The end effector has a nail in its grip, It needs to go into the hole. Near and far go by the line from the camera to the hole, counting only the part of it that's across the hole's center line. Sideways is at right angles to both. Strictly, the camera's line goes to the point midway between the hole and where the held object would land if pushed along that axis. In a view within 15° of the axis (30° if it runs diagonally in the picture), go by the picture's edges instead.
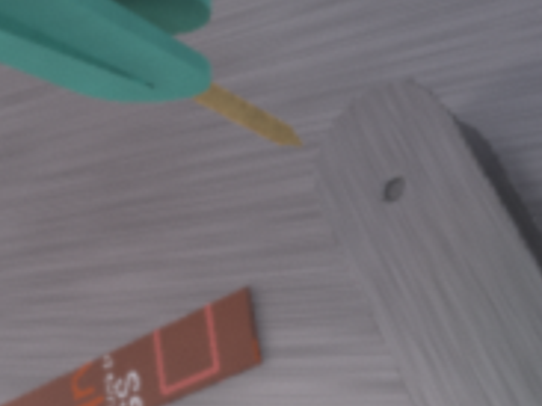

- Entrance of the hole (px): (391, 187)
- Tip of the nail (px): (301, 144)
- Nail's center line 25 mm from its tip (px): (222, 101)
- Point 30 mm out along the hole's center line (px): (309, 134)
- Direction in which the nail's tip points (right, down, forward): [0.57, 0.10, 0.82]
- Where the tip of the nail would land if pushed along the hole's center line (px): (374, 189)
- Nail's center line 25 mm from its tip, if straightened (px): (217, 92)

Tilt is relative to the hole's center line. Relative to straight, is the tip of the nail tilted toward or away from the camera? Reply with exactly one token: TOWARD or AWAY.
AWAY

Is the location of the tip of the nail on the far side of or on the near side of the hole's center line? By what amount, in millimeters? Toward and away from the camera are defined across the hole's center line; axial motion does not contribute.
Far side, 3.7 mm

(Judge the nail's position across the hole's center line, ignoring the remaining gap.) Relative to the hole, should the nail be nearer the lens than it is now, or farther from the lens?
Nearer

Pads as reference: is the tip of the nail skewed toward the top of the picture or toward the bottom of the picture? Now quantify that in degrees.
Down, 6°
